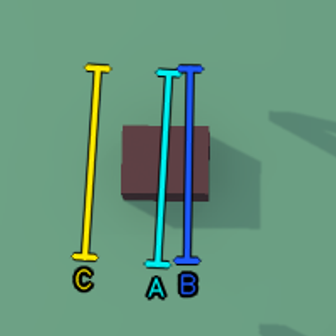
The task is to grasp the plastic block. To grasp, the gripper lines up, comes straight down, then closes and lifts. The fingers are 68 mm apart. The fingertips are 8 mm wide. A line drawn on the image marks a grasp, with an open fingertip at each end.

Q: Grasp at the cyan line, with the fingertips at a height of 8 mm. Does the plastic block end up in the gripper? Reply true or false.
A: true
